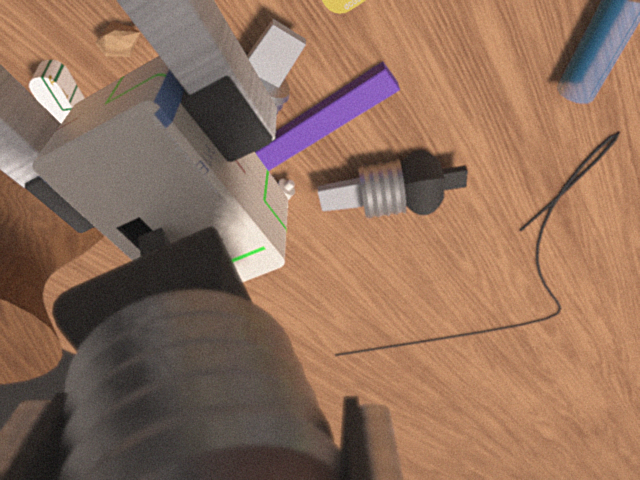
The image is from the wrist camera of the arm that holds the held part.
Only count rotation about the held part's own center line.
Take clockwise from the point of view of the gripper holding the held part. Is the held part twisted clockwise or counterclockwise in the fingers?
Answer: Counterclockwise
